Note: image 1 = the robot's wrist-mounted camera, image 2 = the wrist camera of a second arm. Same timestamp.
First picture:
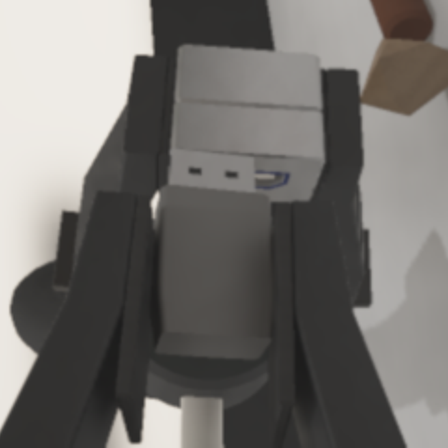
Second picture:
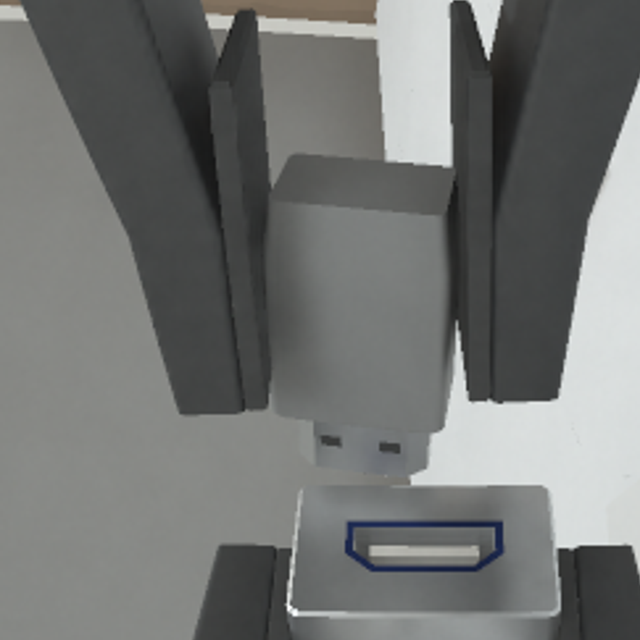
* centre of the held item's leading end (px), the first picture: (210, 159)
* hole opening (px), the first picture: (243, 179)
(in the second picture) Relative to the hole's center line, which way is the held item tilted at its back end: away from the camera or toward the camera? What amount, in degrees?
4° away
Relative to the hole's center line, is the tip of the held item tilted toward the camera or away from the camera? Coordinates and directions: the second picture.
toward
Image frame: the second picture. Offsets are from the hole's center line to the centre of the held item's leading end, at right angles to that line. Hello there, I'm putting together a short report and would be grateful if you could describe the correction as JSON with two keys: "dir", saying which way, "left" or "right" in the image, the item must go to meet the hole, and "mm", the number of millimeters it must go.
{"dir": "right", "mm": 6.0}
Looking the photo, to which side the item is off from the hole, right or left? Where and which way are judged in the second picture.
Left
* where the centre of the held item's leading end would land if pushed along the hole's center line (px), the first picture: (211, 148)
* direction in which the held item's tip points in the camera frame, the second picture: [-0.04, 0.85, 0.52]
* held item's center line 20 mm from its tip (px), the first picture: (211, 263)
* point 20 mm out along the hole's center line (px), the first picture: (241, 280)
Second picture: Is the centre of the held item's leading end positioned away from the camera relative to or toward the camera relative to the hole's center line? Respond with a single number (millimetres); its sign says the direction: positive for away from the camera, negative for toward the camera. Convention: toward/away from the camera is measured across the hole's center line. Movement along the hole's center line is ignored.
10.7
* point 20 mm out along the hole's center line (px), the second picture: (422, 408)
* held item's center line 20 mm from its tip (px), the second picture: (363, 309)
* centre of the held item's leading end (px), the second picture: (363, 460)
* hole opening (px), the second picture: (424, 546)
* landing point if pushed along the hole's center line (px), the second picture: (364, 473)
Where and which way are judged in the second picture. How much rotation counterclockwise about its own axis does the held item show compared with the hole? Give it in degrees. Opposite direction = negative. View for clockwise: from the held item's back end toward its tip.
-7
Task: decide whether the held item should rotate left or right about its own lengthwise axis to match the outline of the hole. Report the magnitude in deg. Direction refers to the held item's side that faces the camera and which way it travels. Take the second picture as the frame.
7° right
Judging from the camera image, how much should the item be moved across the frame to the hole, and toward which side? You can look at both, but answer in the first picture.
5.9 mm toward the right
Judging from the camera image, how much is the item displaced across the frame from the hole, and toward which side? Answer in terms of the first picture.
5.9 mm toward the left
